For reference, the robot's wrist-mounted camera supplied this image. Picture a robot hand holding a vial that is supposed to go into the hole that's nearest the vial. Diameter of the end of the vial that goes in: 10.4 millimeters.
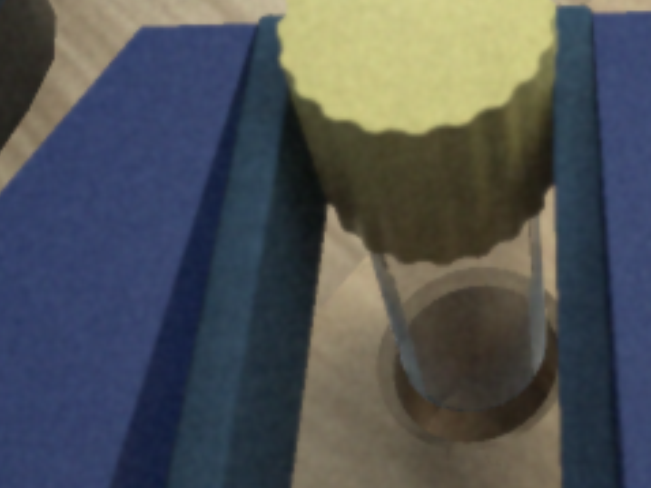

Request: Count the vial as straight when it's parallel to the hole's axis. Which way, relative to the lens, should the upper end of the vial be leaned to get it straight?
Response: Away from the lens

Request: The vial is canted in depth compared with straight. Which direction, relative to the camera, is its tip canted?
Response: Away from the camera

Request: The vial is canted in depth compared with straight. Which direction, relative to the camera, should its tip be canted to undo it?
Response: Toward the camera
